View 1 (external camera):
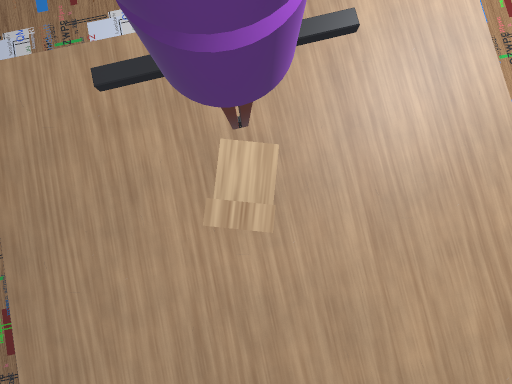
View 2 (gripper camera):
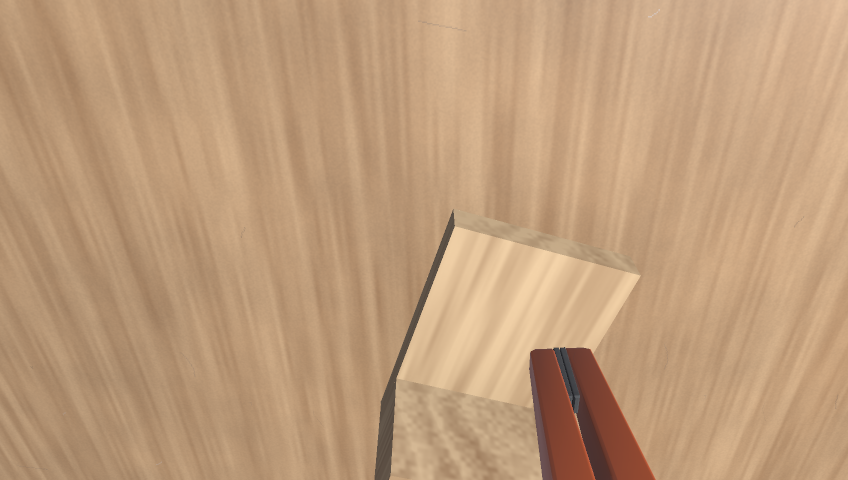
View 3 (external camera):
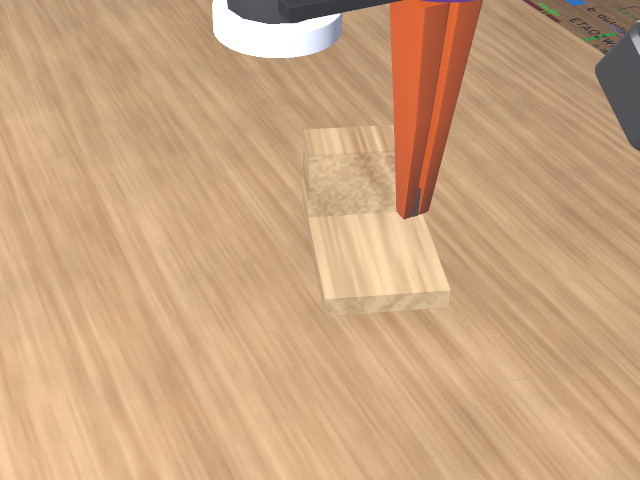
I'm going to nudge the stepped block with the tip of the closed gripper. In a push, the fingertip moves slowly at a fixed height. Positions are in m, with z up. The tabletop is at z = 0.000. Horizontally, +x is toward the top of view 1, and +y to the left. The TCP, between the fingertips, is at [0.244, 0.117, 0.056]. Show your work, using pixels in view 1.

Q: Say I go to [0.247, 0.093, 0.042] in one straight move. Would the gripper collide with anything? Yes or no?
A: Path of the gripper's tip: [239, 125] to [267, 128]
Height above the table: 0.056 m to 0.042 m
Nothing is in the way.
Answer: No
